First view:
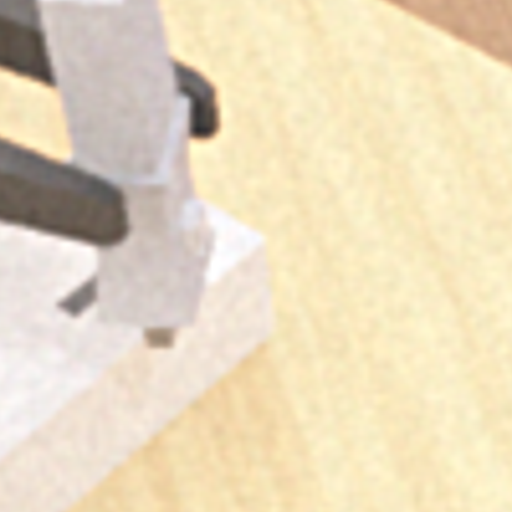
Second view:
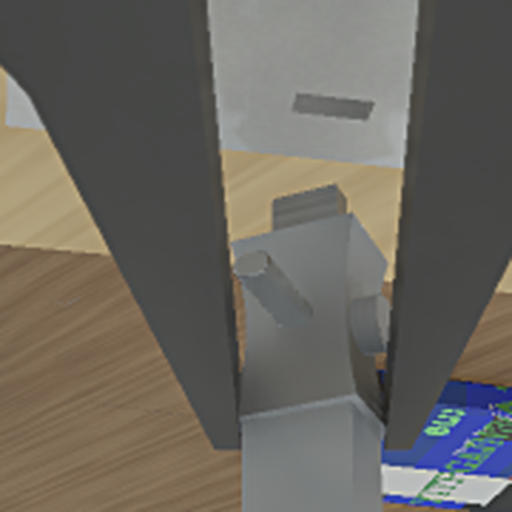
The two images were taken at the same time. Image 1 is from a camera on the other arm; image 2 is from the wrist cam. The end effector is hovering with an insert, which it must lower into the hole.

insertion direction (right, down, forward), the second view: [0.00, -0.94, 0.33]
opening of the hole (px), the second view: [332, 107]
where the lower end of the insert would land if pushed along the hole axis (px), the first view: [170, 343]
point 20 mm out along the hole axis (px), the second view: [333, 300]
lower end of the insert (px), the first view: [167, 324]
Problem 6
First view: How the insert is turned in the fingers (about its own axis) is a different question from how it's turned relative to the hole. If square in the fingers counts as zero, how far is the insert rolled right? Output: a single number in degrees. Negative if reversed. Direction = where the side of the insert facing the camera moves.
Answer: 23
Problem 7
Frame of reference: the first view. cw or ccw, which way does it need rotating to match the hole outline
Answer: cw
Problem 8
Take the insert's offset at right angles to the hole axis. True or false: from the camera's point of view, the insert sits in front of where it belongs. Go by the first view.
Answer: True
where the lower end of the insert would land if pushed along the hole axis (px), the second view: [309, 172]
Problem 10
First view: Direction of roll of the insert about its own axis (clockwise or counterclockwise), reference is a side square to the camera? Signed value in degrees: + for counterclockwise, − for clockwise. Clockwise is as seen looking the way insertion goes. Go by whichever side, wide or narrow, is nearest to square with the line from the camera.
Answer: -19
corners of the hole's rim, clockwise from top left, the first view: [54, 305], [106, 263], [127, 277], [75, 319]
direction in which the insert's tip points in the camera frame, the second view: [-0.01, -0.93, 0.38]
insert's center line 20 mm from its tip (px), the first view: [136, 176]
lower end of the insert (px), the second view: [309, 197]
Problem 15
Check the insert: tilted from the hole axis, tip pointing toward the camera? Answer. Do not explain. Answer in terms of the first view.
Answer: yes
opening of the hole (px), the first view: [91, 291]
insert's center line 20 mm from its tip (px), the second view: [311, 378]
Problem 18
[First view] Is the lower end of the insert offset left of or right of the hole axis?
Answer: right
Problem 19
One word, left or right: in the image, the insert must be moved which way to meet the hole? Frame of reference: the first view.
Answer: left
